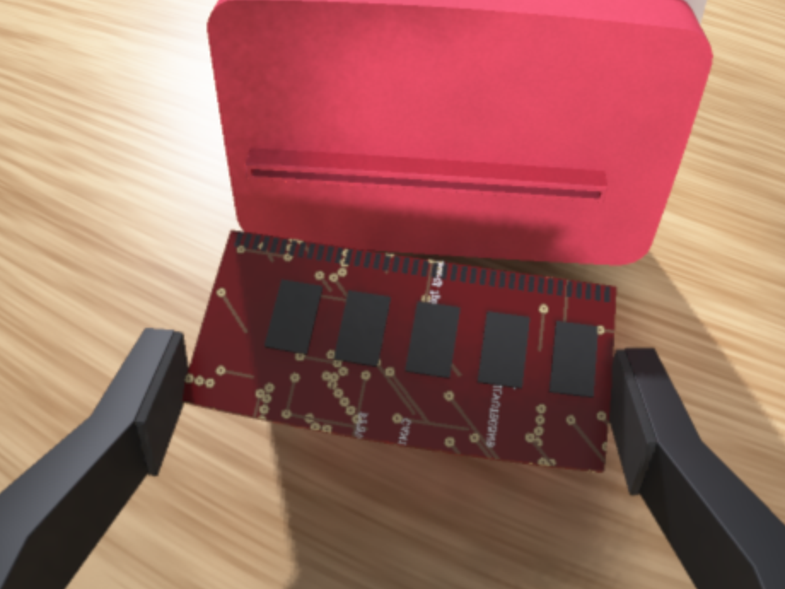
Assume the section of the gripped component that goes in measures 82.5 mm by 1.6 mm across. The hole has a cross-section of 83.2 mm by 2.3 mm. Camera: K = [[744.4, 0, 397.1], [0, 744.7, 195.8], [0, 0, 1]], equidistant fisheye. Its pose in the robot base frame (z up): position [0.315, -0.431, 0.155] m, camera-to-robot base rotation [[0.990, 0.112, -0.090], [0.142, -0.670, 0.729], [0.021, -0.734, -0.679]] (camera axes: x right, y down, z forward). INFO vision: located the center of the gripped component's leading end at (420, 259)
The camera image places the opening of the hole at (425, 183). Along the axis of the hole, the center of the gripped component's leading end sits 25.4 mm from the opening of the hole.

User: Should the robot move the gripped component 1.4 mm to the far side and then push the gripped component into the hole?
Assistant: Not yet. Swing the gripped component's tail end 5° right and 16° to the near side, pivoting on its leading end. Then make that move, and slide it straight in.
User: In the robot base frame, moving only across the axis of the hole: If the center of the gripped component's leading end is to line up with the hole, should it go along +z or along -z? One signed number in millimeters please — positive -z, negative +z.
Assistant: 1.4
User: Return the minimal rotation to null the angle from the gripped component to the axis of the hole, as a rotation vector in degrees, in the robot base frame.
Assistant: [-16, -1, 6]
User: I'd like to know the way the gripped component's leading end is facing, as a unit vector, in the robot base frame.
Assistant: [0.03, 0.96, 0.28]
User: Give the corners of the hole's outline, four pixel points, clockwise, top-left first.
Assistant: (255, 169), (596, 191), (594, 198), (256, 176)
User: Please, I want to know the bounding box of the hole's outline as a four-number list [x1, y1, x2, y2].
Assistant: [255, 169, 596, 198]
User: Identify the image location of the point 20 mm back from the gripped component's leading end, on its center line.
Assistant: (404, 349)
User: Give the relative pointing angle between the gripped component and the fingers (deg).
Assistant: 33
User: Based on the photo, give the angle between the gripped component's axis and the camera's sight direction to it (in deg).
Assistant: 64
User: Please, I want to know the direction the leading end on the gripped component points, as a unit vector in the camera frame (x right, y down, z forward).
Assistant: [0.17, -0.84, 0.51]
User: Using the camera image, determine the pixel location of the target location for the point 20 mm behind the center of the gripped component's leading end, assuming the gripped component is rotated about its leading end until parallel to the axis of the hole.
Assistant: (415, 337)
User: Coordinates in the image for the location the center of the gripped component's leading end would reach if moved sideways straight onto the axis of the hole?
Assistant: (420, 264)
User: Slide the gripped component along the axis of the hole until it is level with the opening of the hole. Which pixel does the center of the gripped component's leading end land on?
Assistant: (426, 179)
